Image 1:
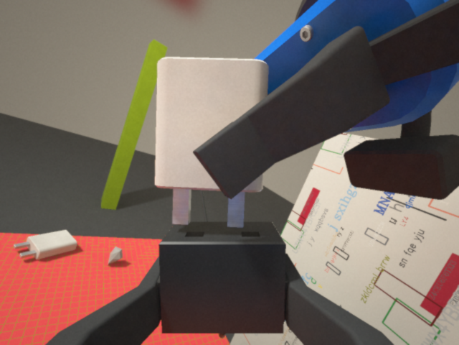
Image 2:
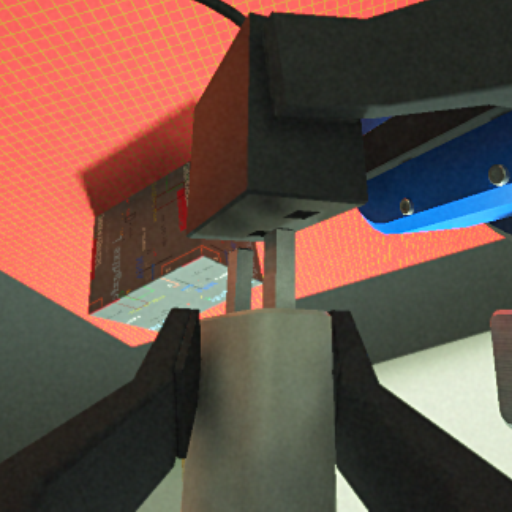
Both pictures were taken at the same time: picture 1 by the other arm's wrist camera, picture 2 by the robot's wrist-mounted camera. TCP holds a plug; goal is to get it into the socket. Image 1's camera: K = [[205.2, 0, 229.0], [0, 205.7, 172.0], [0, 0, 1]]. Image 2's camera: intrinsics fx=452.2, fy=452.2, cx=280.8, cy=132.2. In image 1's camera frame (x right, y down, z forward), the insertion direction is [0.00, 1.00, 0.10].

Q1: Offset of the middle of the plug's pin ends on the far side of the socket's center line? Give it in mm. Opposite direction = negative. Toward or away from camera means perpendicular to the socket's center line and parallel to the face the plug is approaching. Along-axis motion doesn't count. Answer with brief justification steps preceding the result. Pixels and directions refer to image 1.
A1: Image 1: tip at (208, 225), socket at (222, 234)
Image 2: tip at (258, 241), socket at (279, 225)
Let g be the gap along the axis, d the offset away from image 1's camera, and s the offset to the right in image 1
s ≈ -5.8 mm
In image 1 it looks 3.5 mm out along the axis: 0.92 g + 0.38 d + 0.01 s = 3.5
In image 2 it looks -4.7 mm across the axis (right is positive): -0.95 d + 0.33 s = -4.7
Solving: g = 2.7 mm, d = 2.9 mm
So: +2.9
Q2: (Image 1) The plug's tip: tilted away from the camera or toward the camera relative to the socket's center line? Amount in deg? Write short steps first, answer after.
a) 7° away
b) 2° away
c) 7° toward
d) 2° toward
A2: If it were straight, the plug would be seen about 70° from end-on
It's seen about 72° from end-on
Its back end leans 72 - 70 = 2° away from the camera, so its tip points toward the camera
So: d
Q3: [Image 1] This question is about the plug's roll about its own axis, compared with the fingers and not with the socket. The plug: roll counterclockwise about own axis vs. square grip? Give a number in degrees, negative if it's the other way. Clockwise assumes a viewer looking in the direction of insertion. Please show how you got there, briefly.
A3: Across its tip, its midline runs from (173, 223) to (243, 227)
Square in the fingers, that would run from (172, 228) to (239, 222)
So it's rolled about 24° clockwise
So: -24
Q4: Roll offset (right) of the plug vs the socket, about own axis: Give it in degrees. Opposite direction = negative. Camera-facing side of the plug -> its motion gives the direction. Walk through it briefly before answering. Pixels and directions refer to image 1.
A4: Across its tip, its midline runs from (173, 223) to (243, 227)
Matched to the socket, that would run from (173, 224) to (242, 226)
So it's rolled about 2° left
So: -2
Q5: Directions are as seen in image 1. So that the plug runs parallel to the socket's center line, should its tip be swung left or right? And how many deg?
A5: right, 3°
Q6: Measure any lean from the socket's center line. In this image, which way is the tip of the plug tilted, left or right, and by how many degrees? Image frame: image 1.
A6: Left, 3 degrees
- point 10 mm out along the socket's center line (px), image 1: (222, 209)
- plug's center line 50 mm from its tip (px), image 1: (212, 100)
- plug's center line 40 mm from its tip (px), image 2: (250, 459)
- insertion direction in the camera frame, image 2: [-0.01, -0.92, 0.38]
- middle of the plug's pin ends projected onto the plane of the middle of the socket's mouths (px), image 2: (258, 229)
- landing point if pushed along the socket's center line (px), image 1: (208, 231)
